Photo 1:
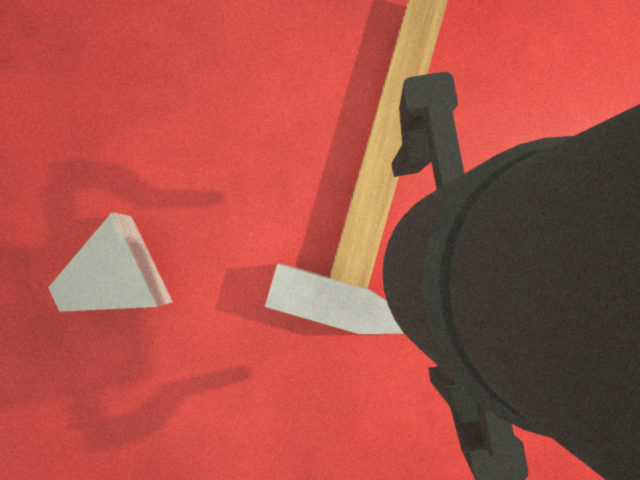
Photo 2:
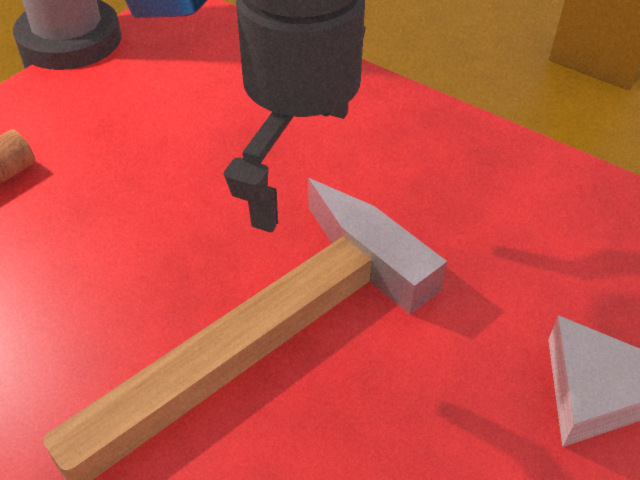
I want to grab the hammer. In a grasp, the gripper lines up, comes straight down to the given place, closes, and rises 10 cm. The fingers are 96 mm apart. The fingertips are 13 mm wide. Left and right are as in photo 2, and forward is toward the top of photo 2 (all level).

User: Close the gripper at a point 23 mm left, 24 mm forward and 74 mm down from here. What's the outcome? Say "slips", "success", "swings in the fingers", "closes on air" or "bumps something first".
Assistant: closes on air
